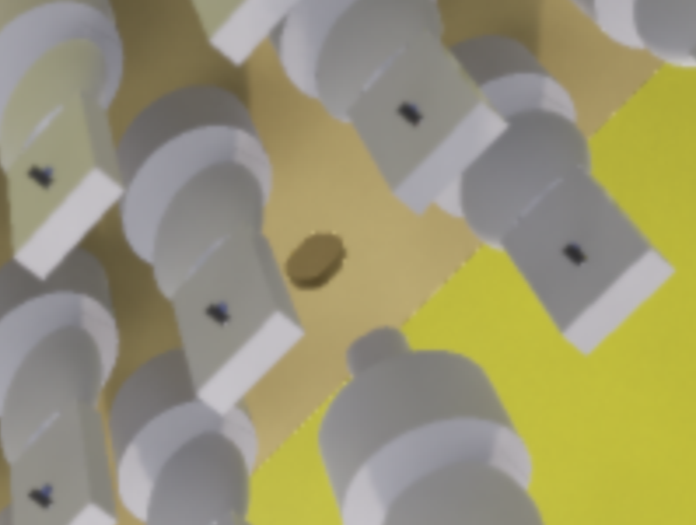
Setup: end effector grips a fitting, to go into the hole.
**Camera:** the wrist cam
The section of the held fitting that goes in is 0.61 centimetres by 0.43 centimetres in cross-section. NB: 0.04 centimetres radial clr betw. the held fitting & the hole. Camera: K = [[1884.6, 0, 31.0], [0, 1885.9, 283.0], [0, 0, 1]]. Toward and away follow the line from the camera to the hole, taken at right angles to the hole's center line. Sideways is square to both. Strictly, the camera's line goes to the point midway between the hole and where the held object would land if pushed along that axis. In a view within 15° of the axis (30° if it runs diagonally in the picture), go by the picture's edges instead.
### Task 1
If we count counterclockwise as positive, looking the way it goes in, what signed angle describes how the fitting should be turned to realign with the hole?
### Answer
17°
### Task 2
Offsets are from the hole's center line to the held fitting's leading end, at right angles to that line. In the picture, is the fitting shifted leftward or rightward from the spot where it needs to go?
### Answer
It's shifted rightward.
